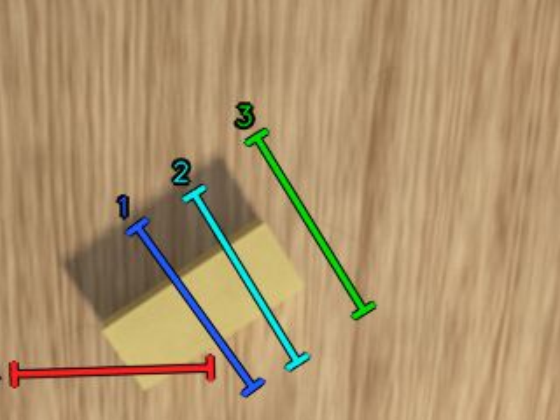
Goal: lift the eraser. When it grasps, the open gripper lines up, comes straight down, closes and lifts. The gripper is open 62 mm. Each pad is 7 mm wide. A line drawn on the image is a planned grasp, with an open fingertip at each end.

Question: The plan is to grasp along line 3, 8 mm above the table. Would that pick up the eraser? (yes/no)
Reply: no
